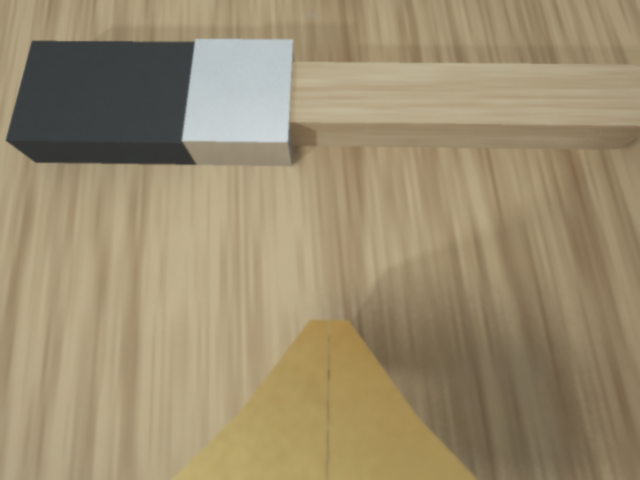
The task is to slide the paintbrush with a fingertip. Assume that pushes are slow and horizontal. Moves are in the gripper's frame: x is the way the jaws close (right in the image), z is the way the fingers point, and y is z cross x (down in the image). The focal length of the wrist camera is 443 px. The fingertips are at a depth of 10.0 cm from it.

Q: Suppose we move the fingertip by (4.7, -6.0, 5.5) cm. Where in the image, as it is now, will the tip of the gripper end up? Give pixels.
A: (504, 47)

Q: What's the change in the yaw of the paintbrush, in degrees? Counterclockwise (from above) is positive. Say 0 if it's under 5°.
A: 19
